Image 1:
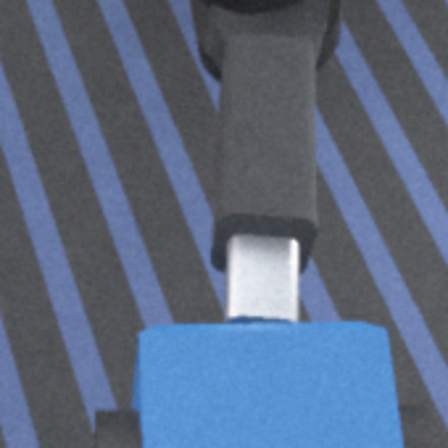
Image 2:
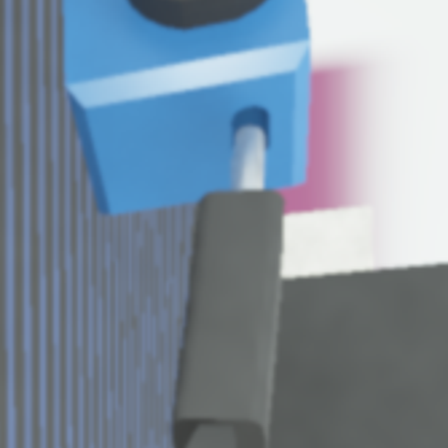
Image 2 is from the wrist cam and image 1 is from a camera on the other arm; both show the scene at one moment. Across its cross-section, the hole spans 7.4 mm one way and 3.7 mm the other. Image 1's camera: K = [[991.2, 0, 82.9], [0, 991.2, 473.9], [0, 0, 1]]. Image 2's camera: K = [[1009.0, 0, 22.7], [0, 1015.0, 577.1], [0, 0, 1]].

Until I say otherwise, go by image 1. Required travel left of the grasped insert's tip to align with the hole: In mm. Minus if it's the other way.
0.0
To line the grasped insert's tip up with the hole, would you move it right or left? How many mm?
0.0 mm
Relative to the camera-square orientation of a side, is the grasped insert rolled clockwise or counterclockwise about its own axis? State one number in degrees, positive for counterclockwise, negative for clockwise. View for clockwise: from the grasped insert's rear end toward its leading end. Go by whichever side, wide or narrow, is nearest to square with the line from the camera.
8
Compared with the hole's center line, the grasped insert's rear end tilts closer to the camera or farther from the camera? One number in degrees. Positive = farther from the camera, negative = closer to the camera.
10
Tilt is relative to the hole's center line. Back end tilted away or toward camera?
away
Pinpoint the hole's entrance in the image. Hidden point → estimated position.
(262, 347)
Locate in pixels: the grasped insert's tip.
(261, 326)
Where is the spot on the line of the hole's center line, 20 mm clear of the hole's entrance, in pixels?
(245, 157)
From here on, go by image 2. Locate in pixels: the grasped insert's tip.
(250, 150)
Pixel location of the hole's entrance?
(250, 132)
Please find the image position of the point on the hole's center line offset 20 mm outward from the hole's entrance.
(266, 309)
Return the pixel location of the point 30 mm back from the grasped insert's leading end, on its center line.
(222, 410)
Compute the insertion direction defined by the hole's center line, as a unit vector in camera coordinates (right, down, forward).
[-0.01, -0.96, 0.29]
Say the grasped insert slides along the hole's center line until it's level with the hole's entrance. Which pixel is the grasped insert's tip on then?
(248, 132)
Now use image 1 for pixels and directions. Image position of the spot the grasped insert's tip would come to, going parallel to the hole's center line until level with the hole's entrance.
(263, 348)
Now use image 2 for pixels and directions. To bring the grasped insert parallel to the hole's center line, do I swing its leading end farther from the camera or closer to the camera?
closer
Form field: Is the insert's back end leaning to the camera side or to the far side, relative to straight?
The back end leans 7° to the camera side.
